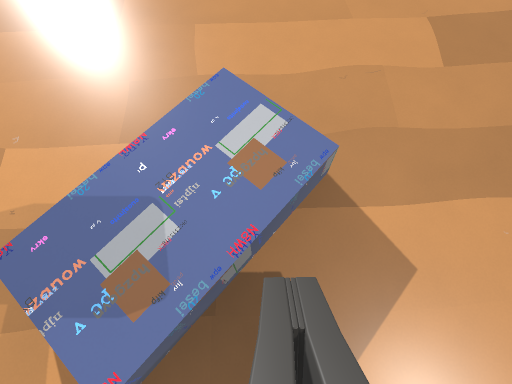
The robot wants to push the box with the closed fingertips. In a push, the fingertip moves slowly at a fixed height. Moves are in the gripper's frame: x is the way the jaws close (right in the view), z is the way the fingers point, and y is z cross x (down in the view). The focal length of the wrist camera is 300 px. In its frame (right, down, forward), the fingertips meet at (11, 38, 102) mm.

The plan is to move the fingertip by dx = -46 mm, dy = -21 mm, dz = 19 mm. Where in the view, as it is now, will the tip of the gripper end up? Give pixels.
(164, 227)

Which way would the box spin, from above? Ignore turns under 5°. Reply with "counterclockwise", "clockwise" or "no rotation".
clockwise

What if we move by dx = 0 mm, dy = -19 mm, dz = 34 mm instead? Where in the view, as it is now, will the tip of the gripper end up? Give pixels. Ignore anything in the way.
(282, 214)

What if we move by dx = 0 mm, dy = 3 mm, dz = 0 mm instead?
(289, 312)
